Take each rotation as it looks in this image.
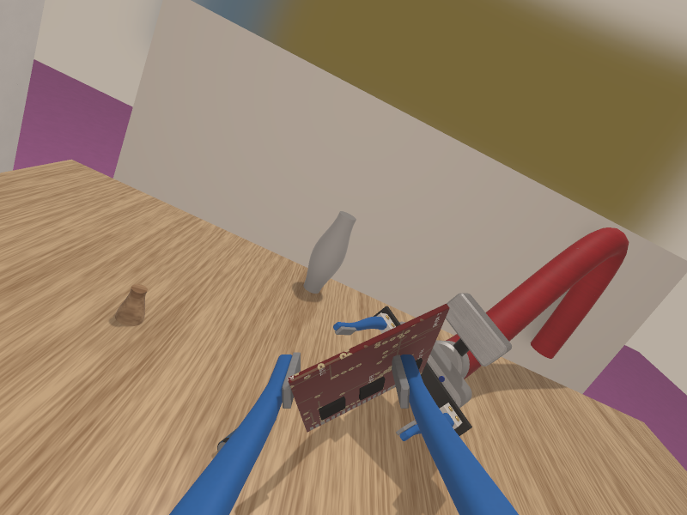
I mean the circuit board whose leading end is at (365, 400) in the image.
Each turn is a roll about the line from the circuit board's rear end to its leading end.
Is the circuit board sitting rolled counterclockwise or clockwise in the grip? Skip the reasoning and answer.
counterclockwise
